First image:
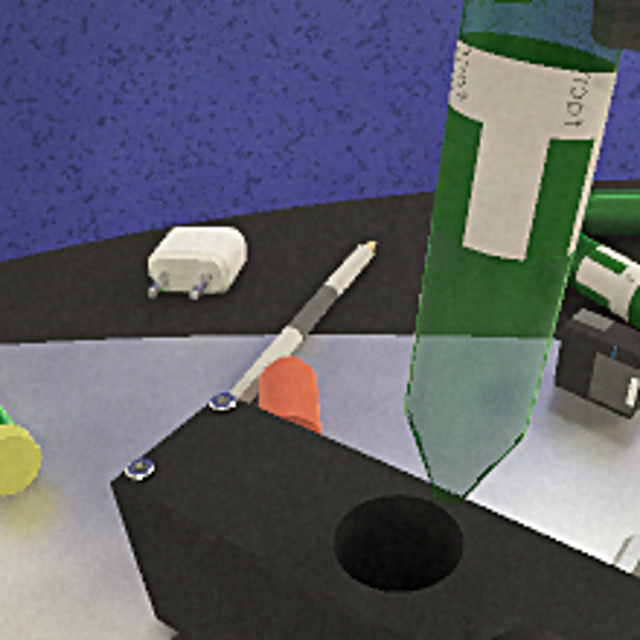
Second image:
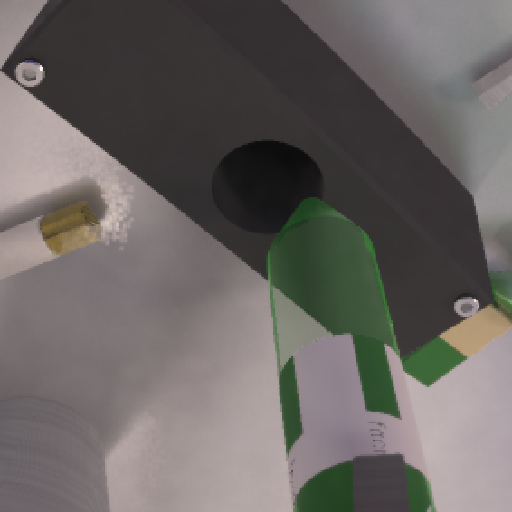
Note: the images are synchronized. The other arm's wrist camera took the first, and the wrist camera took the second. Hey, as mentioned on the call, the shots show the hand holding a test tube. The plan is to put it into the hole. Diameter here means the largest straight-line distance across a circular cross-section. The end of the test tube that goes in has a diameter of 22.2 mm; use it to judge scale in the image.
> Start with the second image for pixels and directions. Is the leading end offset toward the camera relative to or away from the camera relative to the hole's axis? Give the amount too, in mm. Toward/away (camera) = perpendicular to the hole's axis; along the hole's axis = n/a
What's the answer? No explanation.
toward, 2 mm
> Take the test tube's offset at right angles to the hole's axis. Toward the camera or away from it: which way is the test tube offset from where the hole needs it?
Toward
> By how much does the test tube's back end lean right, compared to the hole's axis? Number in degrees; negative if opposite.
6
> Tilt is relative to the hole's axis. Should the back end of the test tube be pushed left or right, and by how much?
Left, 6°
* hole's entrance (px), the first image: [398, 541]
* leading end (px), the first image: [449, 495]
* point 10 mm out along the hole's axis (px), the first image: [399, 505]
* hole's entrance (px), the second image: [267, 188]
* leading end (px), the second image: [311, 207]
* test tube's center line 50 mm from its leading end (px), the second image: [337, 357]
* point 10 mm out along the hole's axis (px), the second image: [265, 212]
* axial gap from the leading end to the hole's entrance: 9 mm
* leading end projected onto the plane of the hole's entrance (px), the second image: [312, 185]
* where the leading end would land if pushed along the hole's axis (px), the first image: [446, 528]
